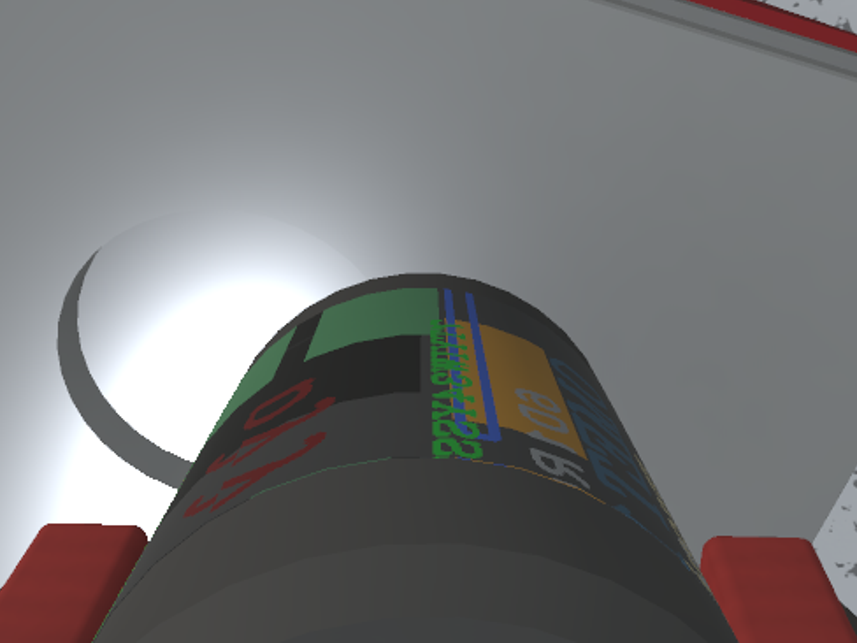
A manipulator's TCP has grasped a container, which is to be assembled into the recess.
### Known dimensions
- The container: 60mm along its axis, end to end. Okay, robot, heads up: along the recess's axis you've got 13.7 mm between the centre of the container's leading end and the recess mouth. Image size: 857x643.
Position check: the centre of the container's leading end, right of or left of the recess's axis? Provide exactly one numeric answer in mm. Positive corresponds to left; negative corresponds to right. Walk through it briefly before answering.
Leading end at [420, 458], recess at [231, 366]
Gap along the axis ≈ 13.7 mm
Pushed straight in, it lands at [428, 375]
Its miss has a component of 192.0 px right
Scale that way ≈ 8.16 px/mm
Offset = 192.0 / 8.16 = 23.5 mm
=> -23.5
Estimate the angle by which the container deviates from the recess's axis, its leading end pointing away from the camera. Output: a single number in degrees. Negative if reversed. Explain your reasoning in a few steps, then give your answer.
Leading end at [420, 458]
20 mm back along its center line: [418, 587]
If it were straight, that would be at [402, 638]
The difference has a component of 47.0 px toward the camera
At about 9.29 px/mm, that's 47.0 / 9.29 = 5.1 mm
Its rear end leans asin(5.1 / 20) = 15° that way, so its leading end points away from the camera
=> 15
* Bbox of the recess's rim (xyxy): [57, 210, 402, 502]
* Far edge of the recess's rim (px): [200, 496]
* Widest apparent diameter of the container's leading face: 351 px
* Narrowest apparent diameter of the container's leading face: 333 px
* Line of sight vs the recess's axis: 40 degrees
